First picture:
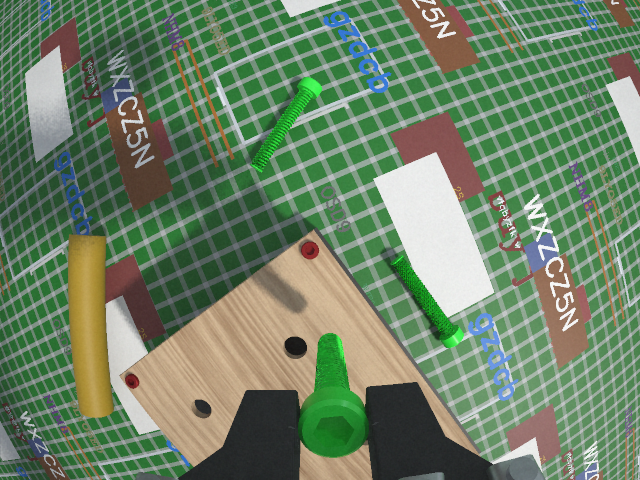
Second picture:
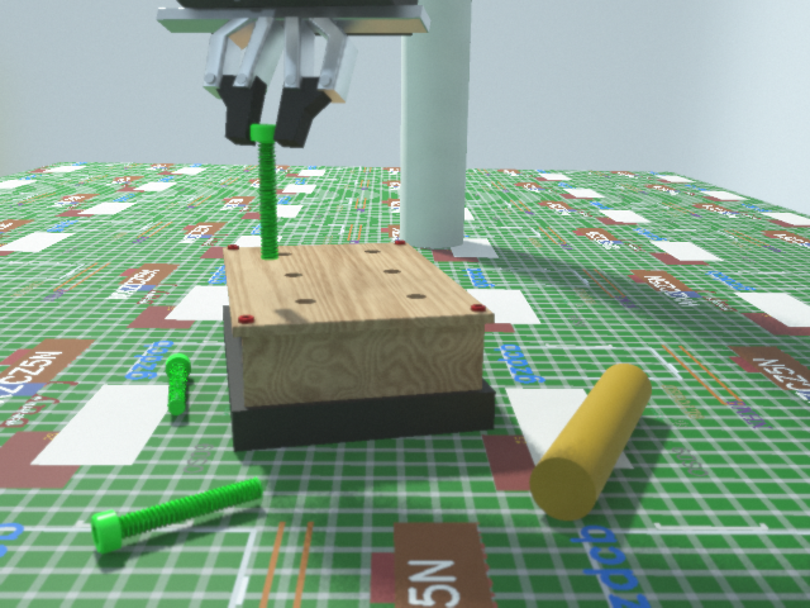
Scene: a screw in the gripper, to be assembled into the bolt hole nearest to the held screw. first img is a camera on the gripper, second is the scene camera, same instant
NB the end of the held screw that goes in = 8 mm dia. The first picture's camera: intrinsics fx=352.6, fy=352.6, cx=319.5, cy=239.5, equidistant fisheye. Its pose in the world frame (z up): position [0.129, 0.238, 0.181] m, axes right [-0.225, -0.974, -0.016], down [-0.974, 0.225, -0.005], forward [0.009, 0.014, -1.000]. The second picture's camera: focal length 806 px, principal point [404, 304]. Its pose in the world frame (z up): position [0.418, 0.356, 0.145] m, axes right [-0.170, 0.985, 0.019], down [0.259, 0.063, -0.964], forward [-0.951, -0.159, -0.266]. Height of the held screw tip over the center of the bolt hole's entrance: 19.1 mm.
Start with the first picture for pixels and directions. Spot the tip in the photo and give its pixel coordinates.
[330, 344]
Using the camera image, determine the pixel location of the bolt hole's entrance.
[295, 347]
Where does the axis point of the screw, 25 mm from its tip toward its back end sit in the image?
[331, 371]
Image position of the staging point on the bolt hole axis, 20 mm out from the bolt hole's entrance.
[289, 365]
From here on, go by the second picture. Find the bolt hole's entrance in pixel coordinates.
[305, 301]
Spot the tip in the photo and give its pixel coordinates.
[269, 258]
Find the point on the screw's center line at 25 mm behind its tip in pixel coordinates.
[268, 199]
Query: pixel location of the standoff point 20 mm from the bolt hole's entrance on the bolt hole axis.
[305, 256]
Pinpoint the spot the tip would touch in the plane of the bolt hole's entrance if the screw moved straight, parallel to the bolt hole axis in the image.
[271, 301]
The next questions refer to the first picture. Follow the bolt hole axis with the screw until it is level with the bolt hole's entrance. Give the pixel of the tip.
[329, 329]
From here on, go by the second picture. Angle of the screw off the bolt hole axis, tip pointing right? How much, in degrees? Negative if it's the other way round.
0
